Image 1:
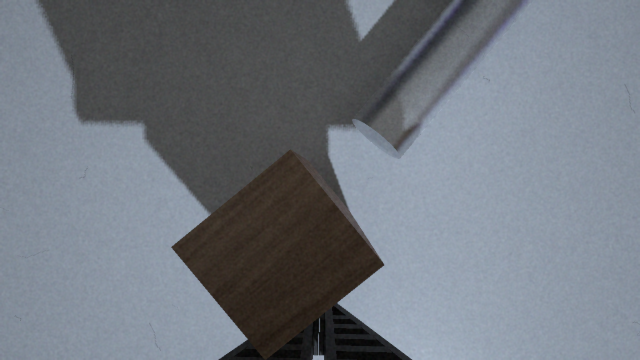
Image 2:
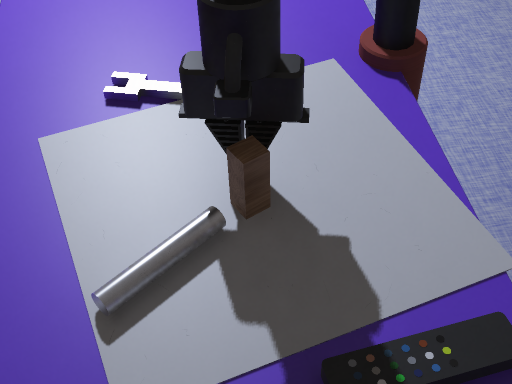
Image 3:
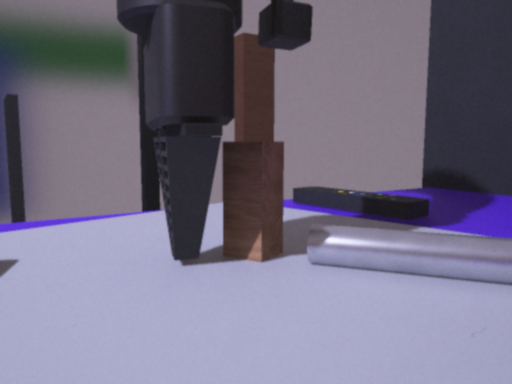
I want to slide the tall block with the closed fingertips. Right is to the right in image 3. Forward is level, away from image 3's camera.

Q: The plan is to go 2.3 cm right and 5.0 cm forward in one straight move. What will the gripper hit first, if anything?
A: The tall block
